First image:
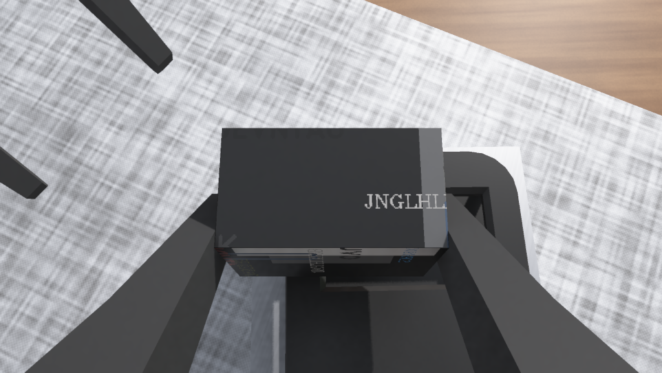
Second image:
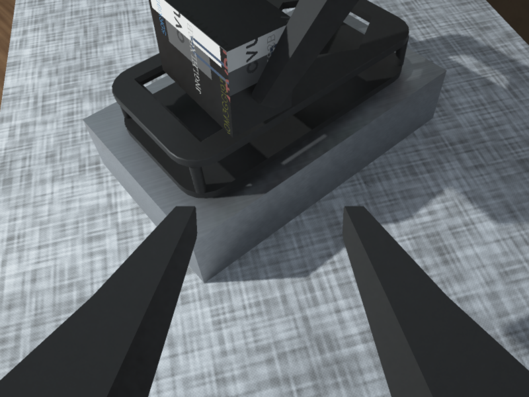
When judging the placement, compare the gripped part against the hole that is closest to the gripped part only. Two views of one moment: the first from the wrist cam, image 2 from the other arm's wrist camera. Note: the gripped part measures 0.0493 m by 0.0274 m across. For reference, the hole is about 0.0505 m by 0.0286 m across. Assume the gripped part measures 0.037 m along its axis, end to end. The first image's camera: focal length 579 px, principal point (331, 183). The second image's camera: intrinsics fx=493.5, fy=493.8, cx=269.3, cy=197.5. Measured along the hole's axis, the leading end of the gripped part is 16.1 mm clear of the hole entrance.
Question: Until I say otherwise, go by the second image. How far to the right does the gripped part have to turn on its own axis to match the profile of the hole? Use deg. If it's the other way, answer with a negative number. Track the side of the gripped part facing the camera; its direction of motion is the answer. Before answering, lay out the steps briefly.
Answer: Across its lower end, its midline runs from (195, 102) to (252, 74)
Matched to the hole, that would run from (196, 102) to (252, 74)
So it's rolled about 1° to the left
=> +1

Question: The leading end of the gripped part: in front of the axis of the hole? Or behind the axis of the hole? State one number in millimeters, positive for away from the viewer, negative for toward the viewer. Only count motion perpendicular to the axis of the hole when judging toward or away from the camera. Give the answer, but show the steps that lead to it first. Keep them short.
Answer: The second image: lower end at (225, 87), hole at (195, 91)
The first image: lower end at (331, 227), hole at (407, 237)
Let g be the gap along the axis, d the offset away from the second image's camera, and s the offset to the right in the second image
s ≈ 12.3 mm
In the second image it looks -0.6 mm out along the axis: 0.77 g + 0.63 d - 0.02 s = -0.6
In the first image it looks -19.6 mm across the axis (right is positive): 1.0 d + 0.05 s = -19.6
Solving: g = 16.1 mm, d = -20.2 mm
=> -20.2

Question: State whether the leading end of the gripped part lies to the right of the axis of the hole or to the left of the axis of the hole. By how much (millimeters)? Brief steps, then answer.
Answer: Lower end at (225, 87), hole at (195, 91)
Gap along the axis ≈ 16.1 mm
Pushed straight in, it lands at (229, 117)
Its miss has a component of 28.6 px to the right
Scale that way ≈ 2.32 px/mm
Offset = 28.6 / 2.32 = 12.3 mm
=> 12.3 mm right

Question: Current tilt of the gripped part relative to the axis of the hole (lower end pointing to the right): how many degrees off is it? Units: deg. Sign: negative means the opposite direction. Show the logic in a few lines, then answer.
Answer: Lower end at (225, 87)
30 mm back along its center line: (219, 19)
If it were straight, that would be at (214, 20)
The difference has a component of 4.5 px to the right
At about 2.88 px/mm, that's 4.5 / 2.88 = 1.6 mm
Its upper end leans asin(1.6 / 30) = 3° that way, so its lower end points to the left
=> -3

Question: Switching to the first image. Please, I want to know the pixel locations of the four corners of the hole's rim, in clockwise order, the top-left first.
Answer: (323, 194), (483, 192), (495, 282), (326, 285)

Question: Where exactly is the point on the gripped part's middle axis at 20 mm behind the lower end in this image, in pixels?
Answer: (331, 207)

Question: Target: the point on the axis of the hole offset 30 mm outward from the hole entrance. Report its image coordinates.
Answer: (424, 205)

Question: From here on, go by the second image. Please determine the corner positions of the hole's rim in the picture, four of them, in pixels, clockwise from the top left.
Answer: (139, 79), (190, 52), (256, 105), (201, 137)

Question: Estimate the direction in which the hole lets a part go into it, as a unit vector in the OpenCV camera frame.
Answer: [0.05, 0.61, 0.79]

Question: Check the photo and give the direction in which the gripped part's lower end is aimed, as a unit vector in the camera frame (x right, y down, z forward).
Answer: [0.00, 0.61, 0.79]

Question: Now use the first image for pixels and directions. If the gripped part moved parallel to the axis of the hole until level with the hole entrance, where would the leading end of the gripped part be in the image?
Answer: (330, 242)
